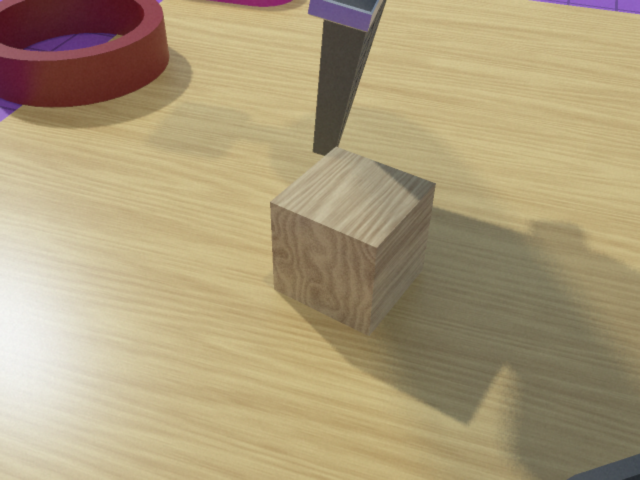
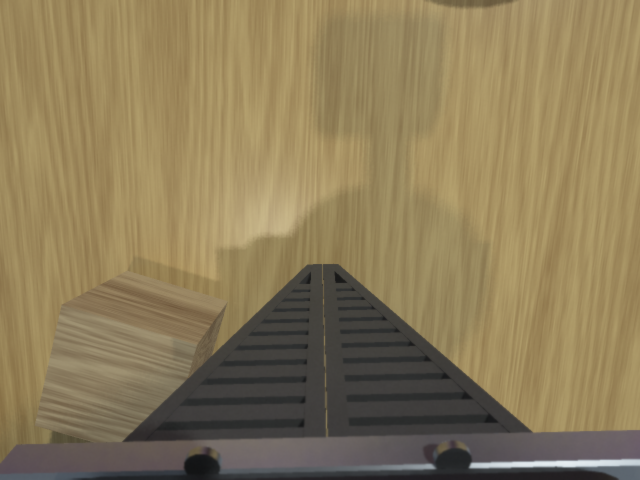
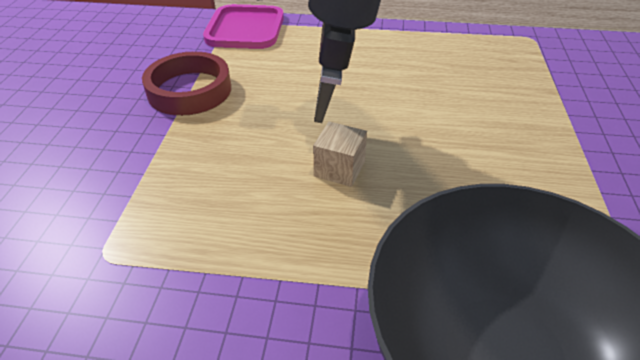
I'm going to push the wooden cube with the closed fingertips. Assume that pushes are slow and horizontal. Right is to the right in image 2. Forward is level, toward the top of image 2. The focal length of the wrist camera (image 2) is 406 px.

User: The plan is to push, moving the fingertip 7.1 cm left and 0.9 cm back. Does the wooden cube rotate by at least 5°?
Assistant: Yes

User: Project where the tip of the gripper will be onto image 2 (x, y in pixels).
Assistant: [110, 302]

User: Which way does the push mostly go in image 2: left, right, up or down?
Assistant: left

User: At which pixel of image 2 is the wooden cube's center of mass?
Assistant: [143, 355]

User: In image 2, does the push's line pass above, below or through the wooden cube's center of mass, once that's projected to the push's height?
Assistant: Above it
